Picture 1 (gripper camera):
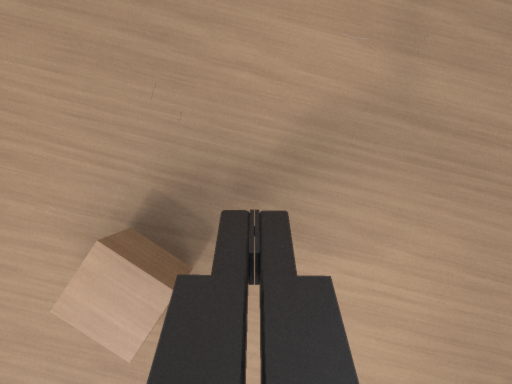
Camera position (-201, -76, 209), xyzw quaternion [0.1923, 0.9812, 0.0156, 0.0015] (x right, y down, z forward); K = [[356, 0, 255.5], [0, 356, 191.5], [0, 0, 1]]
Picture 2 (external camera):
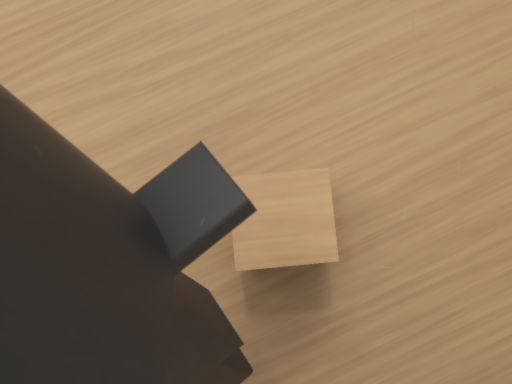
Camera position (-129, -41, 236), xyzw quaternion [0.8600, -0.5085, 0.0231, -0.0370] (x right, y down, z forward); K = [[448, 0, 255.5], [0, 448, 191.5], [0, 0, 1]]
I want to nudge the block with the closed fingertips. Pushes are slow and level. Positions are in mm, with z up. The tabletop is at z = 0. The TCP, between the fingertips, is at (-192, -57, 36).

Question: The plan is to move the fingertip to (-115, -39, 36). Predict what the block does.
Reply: It slides, and turns clockwise by about 65° (seen from above).

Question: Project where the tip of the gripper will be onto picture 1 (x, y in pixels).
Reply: (122, 316)

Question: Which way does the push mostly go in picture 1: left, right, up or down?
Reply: left

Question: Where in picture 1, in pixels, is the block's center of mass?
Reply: (130, 287)

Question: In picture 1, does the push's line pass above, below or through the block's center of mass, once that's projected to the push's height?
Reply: Below it
